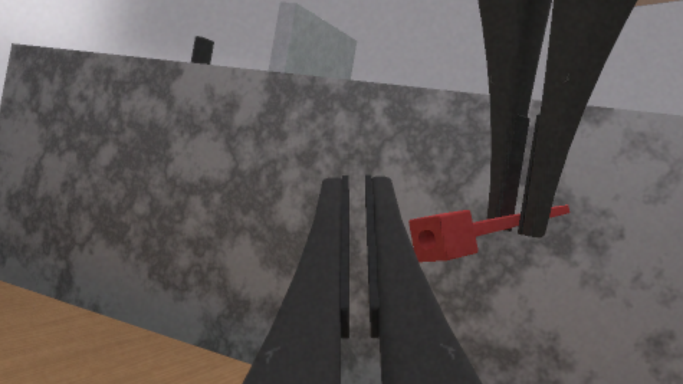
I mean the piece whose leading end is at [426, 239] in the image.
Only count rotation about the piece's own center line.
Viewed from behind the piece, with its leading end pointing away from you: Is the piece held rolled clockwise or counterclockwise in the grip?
clockwise
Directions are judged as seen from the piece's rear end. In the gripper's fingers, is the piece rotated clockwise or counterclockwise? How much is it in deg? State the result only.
clockwise, 15°
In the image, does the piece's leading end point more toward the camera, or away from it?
toward
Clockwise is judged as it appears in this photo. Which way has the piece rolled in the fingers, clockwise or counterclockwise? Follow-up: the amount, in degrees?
counterclockwise, 15°
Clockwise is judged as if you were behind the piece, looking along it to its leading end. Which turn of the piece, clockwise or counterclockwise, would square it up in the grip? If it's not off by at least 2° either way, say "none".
counterclockwise
